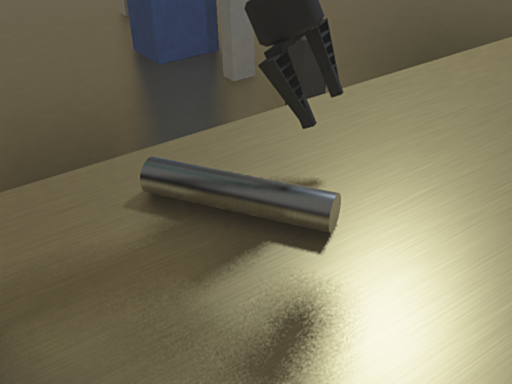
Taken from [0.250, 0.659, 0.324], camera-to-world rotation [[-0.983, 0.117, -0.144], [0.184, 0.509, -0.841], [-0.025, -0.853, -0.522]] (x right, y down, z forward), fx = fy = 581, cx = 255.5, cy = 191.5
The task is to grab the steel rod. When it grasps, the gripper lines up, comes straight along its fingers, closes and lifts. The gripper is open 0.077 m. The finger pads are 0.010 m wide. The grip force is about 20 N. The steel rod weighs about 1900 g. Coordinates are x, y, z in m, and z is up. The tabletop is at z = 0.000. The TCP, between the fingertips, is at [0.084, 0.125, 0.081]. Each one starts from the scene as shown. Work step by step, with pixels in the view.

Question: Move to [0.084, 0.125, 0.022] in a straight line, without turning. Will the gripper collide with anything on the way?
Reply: Path of the gripper's tip: [324, 109] to [322, 160]
Height above the table: 0.081 m to 0.022 m
Nothing is in the way.
Answer: No.

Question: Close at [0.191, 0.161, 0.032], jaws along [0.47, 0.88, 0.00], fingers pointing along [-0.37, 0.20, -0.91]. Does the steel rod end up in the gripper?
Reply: Open fingertips: [215, 200] and [241, 162]
Their height above the table: 0.032 m
Way in: clear.
The fingers overlap it by 0.010 m from their tips.
They meet a corner or a slope.
That's too steep for friction to hold.
Answer: No

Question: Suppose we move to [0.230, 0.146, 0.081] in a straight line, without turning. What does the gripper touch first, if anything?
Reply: Path of the gripper's tip: [324, 109] to [184, 132]
Height above the table: 0.081 m to 0.081 m
Nothing is in the way.
Answer: Nothing

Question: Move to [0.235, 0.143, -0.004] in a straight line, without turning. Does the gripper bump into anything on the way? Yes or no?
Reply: Path of the gripper's tip: [324, 109] to [186, 206]
Height above the table: 0.081 m to -0.004 m
After 0.082 m, a finger hits the steel rod at [235, 175].
Answer: Yes
